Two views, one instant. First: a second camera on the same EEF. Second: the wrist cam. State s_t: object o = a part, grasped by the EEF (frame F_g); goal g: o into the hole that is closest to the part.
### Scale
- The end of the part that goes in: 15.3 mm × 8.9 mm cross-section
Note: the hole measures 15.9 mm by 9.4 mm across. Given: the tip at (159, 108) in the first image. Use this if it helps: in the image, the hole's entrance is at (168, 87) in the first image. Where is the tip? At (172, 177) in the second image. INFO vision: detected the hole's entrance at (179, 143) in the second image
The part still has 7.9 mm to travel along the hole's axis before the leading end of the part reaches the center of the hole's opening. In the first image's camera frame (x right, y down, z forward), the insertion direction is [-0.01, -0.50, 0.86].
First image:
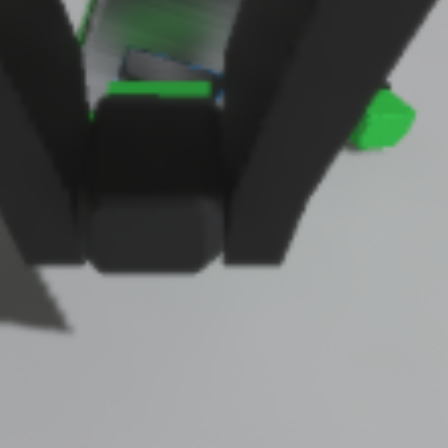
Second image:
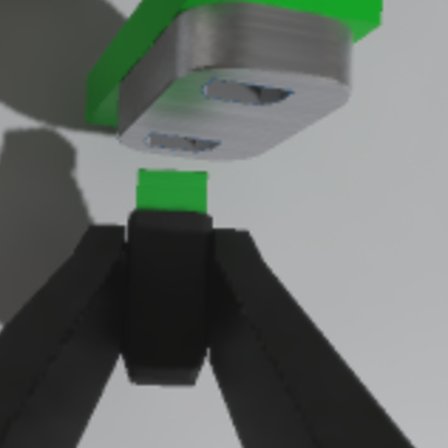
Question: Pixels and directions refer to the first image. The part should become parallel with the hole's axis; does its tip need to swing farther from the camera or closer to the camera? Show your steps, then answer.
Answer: If it were straight, the part would be seen about 28° from end-on
It's seen about 20° from end-on
Its rear end leans 28 - 20 = 8° closer to the camera, so its tip points farther from the camera
Answer: Closer
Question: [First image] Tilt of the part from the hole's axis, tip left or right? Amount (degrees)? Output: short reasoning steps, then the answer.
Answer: Tip at (159, 108)
30 mm back along its center line: (153, 188)
If it were straight, that would be at (156, 213)
The difference has a component of 3.7 px left
At about 7.54 px/mm, that's 3.7 / 7.54 = 0.5 mm
Its rear end leans asin(0.5 / 30) = 1° that way, so its tip points right
Answer: 1° right
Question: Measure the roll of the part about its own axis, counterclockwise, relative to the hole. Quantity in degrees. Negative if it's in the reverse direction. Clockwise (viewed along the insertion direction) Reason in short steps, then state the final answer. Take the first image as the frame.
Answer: Across its tip, its midline runs from (109, 108) to (209, 109)
Matched to the hole, that would run from (111, 93) to (206, 123)
So it's rolled about 18° counterclockwise
Answer: 18
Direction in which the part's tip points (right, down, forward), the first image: [0.00, -0.39, 0.92]
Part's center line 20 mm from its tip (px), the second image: (168, 264)
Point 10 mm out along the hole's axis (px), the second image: (178, 187)
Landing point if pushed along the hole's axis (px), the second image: (173, 142)
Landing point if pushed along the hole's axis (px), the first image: (160, 85)
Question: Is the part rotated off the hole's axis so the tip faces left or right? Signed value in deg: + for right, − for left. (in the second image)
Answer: 1
